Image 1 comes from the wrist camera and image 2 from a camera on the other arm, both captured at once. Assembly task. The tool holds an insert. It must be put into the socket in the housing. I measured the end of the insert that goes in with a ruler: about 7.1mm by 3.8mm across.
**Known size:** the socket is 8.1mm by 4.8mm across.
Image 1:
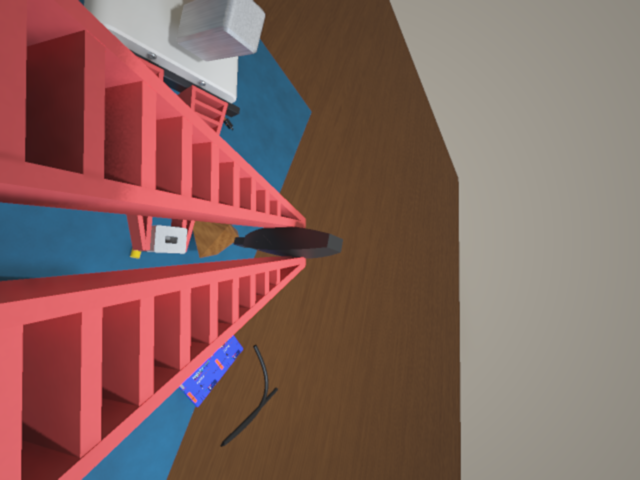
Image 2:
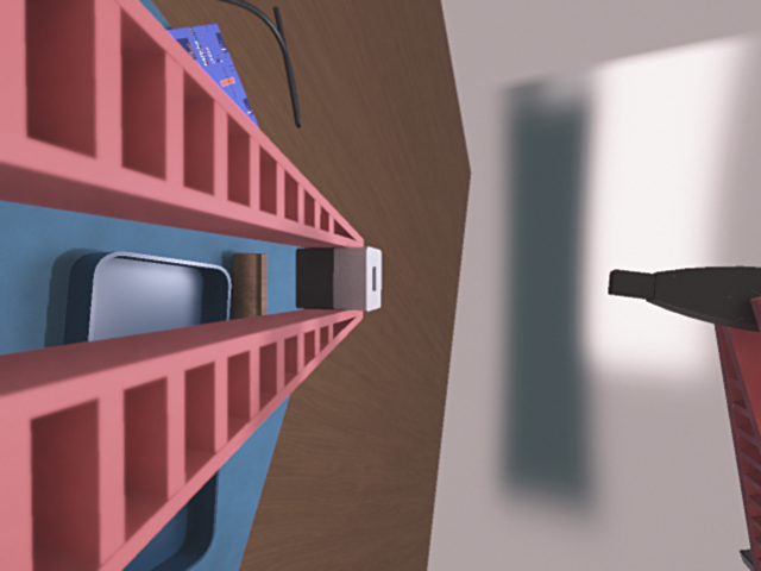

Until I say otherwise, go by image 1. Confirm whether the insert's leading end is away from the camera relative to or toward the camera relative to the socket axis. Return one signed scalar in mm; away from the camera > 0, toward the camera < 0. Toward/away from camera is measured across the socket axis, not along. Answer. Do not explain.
0
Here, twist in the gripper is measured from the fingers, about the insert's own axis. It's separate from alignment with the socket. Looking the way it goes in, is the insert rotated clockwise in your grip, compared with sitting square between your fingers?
Yes
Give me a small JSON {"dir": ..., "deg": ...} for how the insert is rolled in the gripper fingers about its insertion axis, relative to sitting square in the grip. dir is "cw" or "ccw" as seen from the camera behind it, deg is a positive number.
{"dir": "cw", "deg": 14.7}
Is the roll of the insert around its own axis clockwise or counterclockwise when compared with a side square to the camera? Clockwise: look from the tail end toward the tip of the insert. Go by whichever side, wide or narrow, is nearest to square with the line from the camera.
clockwise
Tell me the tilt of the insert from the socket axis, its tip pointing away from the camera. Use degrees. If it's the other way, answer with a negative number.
7.3
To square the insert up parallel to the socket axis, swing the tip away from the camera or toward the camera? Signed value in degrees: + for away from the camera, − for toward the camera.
-7.3
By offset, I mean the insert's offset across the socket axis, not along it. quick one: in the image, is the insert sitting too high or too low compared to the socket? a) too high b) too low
b
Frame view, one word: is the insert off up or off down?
down
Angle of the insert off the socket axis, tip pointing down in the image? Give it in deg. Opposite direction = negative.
0.2
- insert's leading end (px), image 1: (239, 242)
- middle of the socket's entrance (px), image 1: (171, 239)
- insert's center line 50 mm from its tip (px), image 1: (310, 243)
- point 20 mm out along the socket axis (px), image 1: (188, 239)
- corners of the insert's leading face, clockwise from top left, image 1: (234, 236), (246, 240), (245, 248), (232, 244)
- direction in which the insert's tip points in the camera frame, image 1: [-0.72, 0.00, 0.70]
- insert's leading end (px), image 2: (610, 281)
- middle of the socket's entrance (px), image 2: (374, 278)
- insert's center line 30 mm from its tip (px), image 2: (741, 298)
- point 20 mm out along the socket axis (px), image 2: (436, 279)
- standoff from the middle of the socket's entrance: 68 mm
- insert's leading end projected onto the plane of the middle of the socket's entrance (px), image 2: (375, 279)
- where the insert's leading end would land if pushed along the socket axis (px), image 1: (170, 241)
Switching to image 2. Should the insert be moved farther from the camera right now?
No
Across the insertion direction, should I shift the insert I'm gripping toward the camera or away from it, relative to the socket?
I should shift it toward the camera.
